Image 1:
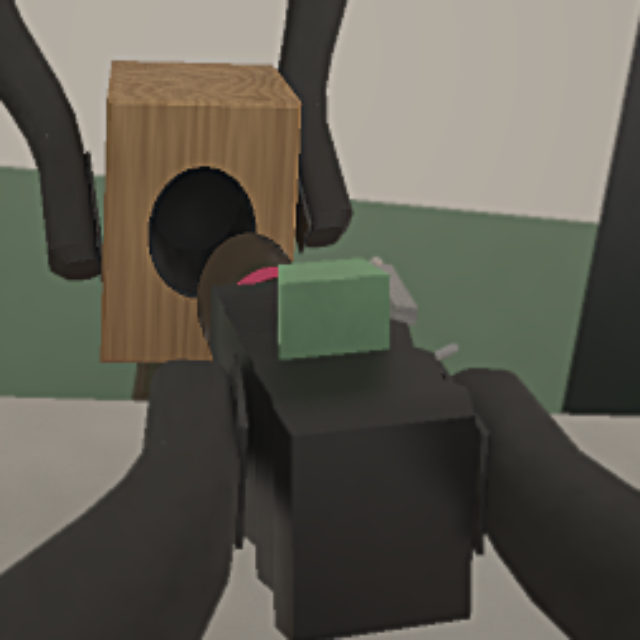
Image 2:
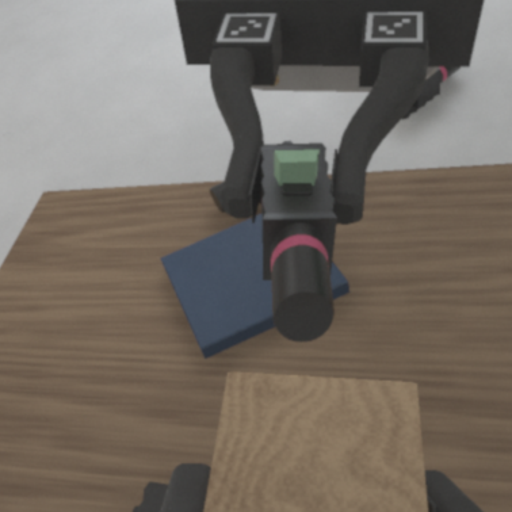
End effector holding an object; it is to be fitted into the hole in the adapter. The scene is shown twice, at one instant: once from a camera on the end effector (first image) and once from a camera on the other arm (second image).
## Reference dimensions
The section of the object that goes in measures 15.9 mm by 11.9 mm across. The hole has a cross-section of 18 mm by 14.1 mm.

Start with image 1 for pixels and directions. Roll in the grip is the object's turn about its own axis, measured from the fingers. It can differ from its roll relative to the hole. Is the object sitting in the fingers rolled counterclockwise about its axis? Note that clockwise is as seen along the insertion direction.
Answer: Yes

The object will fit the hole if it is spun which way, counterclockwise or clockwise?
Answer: clockwise

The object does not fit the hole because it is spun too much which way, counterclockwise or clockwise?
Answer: counterclockwise
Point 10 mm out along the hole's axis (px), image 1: (206, 257)
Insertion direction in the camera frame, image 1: [-0.08, -0.15, 0.99]
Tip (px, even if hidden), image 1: (246, 297)
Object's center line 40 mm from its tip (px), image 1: (354, 480)
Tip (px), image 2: (303, 318)
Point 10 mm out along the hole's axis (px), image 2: (319, 387)
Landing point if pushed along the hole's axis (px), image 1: (228, 229)
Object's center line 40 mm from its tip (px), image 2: (293, 190)
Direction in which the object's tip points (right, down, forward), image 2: [-0.01, 0.73, -0.69]
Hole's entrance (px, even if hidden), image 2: (317, 439)
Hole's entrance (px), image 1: (202, 233)

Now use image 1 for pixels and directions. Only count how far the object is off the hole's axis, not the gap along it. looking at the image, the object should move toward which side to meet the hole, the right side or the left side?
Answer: the left side

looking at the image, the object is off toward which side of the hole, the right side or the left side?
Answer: the right side

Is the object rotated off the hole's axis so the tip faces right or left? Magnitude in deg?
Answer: Left, 7 degrees
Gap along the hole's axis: 25.2 mm

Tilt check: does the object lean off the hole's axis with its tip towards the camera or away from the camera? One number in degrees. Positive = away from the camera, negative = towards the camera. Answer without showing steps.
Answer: -2

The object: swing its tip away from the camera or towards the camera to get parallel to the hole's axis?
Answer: Away
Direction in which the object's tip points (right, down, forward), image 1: [-0.20, -0.15, 0.97]
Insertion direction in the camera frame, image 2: [-0.13, 0.73, -0.68]
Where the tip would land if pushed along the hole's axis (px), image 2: (295, 435)

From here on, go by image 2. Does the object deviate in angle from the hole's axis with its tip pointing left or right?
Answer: Right
